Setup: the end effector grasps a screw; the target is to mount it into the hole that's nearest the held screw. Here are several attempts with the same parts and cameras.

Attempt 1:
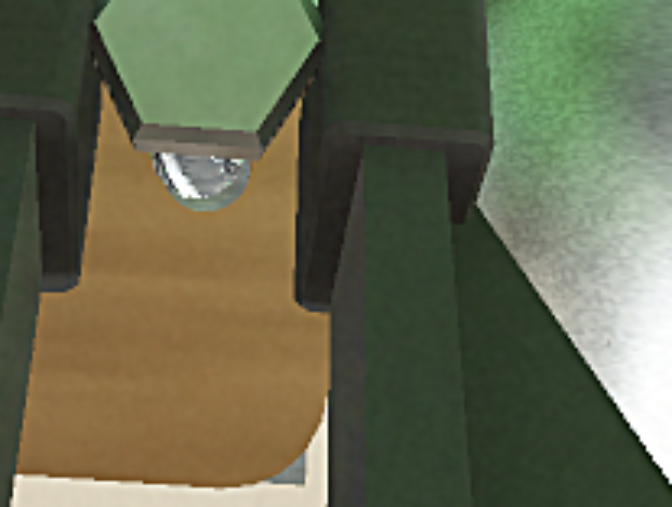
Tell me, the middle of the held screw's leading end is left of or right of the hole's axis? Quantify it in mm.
1.3 mm left
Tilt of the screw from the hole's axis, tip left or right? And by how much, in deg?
0°
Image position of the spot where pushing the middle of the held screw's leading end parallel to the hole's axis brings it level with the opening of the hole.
(193, 187)

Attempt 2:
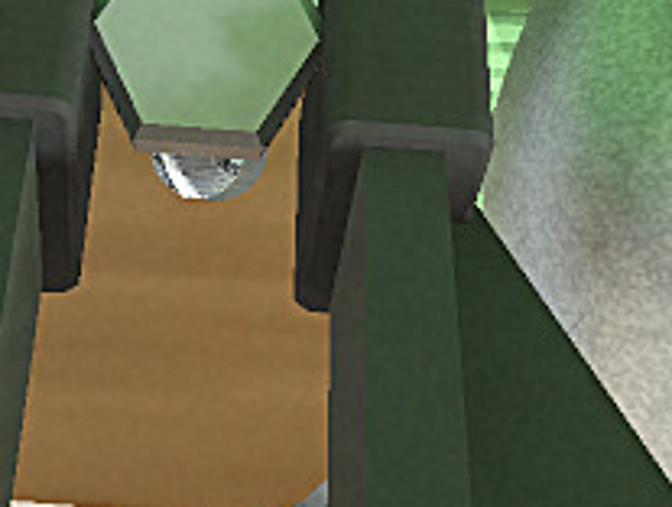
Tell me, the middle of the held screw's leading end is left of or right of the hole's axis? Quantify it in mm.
1.1 mm left
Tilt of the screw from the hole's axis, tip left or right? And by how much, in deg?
7° left
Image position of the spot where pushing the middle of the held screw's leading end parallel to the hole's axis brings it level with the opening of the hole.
(203, 161)

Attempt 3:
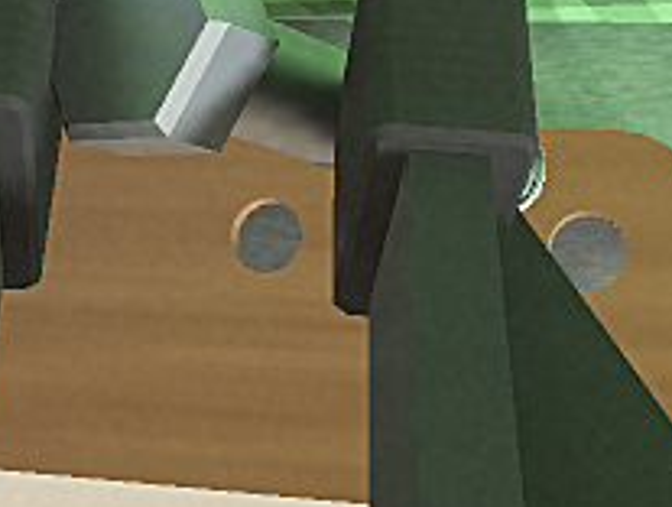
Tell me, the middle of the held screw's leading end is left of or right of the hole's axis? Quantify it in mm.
1.7 mm left
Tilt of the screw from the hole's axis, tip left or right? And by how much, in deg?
19° right
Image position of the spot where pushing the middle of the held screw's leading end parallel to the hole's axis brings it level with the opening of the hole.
(572, 256)

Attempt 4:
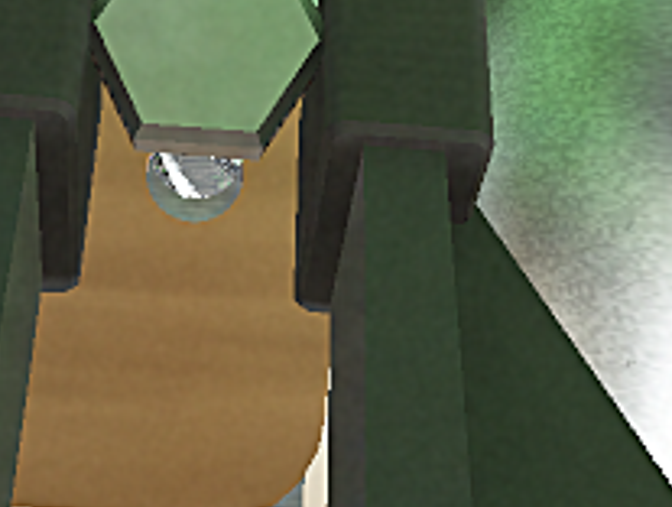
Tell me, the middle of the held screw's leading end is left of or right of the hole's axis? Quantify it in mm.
0.1 mm right
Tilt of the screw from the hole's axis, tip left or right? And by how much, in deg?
0°
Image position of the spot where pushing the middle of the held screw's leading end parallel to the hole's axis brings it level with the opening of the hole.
(195, 172)

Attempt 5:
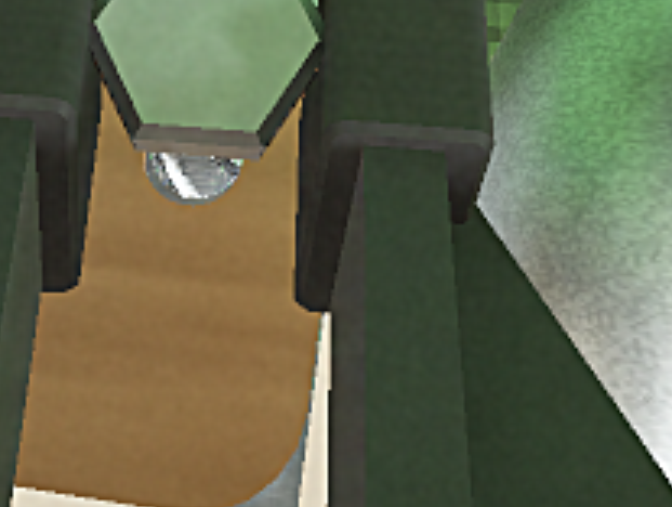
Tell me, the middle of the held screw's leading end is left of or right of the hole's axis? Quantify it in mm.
0.9 mm right
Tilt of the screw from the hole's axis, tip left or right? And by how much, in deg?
3° left
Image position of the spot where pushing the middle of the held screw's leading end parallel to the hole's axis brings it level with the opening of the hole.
(202, 172)
